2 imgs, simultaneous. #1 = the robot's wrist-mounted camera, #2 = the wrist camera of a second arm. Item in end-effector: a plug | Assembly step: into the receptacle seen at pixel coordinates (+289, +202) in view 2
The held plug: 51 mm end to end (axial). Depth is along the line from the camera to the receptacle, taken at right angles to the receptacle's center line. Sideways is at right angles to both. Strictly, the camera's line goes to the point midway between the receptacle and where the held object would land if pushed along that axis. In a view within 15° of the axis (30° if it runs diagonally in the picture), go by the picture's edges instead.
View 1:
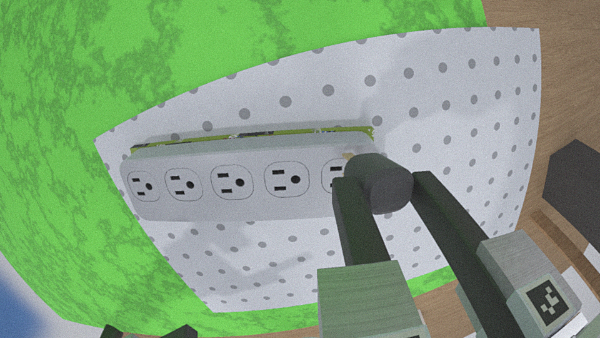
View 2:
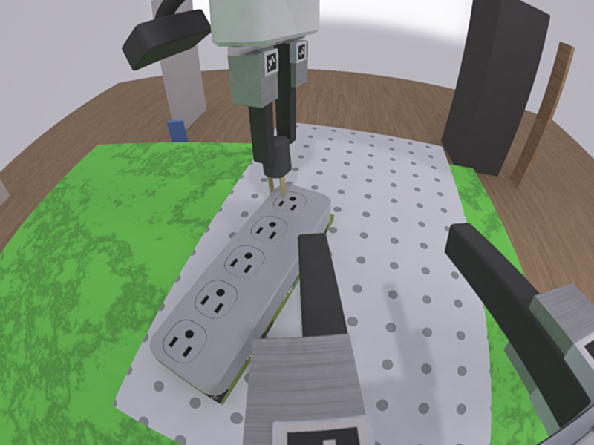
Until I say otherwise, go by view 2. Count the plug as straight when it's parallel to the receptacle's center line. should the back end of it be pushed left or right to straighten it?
right

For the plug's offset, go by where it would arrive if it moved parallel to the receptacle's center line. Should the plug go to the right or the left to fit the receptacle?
It should go to the right.

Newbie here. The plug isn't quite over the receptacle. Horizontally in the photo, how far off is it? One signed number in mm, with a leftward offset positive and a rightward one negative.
+8.4 mm

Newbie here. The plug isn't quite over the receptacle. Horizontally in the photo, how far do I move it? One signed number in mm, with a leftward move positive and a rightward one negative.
-8.4 mm

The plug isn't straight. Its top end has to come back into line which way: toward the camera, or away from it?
toward

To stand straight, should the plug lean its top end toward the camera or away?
toward

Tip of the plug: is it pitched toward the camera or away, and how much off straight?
Toward, 11°

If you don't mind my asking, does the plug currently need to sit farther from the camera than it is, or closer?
closer

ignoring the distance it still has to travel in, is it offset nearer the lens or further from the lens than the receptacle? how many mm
further from the lens, 11.1 mm
